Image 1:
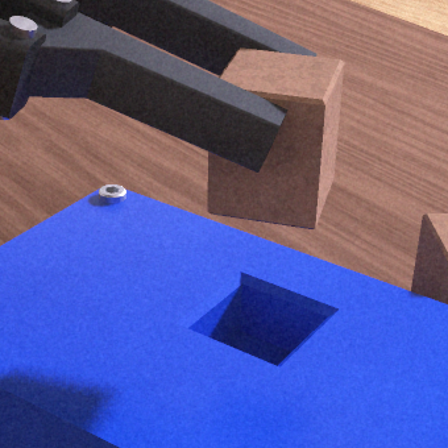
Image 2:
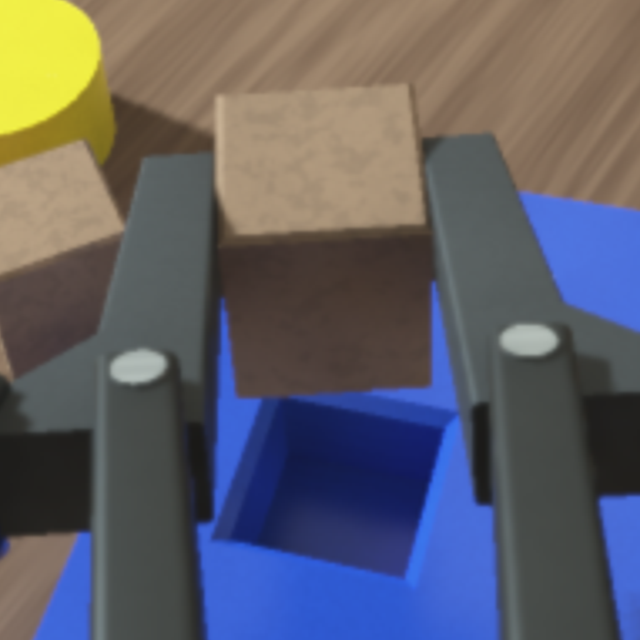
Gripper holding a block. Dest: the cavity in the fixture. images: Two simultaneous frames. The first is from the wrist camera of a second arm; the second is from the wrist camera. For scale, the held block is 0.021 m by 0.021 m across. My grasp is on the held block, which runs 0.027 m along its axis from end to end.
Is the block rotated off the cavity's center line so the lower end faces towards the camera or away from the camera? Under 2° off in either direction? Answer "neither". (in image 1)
neither

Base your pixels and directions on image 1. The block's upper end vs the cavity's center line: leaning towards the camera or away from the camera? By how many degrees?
1° towards

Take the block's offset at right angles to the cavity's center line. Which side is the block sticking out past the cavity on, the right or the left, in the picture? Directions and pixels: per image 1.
right

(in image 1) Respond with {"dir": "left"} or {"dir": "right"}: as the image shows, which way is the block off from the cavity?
{"dir": "right"}
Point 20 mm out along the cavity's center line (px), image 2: (329, 377)
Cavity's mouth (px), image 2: (339, 475)
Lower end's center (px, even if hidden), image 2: (328, 320)
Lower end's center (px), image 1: (272, 197)
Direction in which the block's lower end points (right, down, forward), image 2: [0.05, 0.71, 0.70]
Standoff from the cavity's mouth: 28.9 mm
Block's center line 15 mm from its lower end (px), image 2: (323, 232)
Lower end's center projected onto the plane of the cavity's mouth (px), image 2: (341, 467)
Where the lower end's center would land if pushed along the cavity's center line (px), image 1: (263, 318)
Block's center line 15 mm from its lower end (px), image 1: (276, 129)
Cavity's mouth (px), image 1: (258, 316)

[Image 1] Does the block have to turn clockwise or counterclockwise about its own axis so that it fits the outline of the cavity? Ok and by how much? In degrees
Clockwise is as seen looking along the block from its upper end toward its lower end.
19° clockwise

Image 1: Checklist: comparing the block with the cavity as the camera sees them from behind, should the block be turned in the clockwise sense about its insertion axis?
Yes
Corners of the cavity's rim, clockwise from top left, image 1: (187, 322), (242, 277), (328, 310), (276, 359)
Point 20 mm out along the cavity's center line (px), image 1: (264, 234)
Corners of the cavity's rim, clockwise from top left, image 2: (279, 387), (445, 420), (404, 571), (227, 532)
